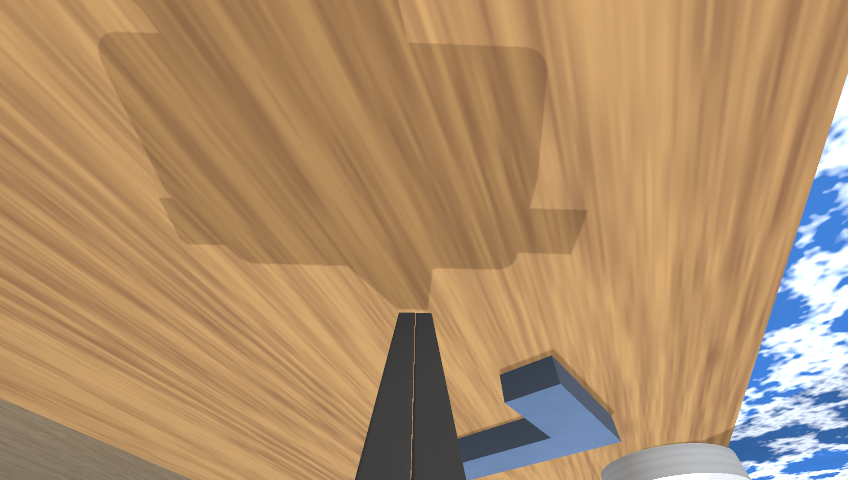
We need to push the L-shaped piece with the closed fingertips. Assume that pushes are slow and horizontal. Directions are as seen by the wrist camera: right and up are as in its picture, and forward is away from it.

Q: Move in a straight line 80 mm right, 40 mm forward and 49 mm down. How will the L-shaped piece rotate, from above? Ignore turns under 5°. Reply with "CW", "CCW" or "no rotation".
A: CW

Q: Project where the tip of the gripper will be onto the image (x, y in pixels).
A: [574, 401]

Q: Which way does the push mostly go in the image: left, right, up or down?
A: right

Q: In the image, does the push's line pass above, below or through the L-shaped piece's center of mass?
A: Above it

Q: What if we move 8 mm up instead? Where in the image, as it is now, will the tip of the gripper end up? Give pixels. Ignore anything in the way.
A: [415, 302]
